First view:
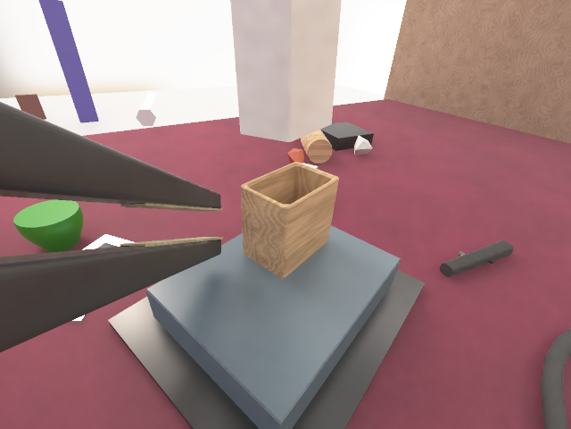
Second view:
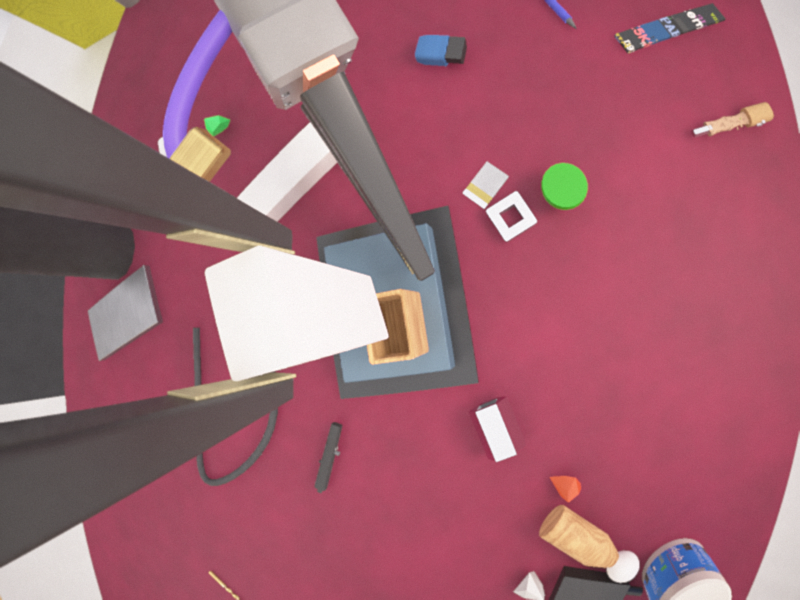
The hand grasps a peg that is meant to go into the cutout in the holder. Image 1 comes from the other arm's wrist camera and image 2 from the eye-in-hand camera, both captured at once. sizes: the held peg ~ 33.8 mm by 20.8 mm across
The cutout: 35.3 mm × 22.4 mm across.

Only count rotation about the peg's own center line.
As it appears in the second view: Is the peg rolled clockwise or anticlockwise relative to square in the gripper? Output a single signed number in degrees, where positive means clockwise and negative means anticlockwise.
-17
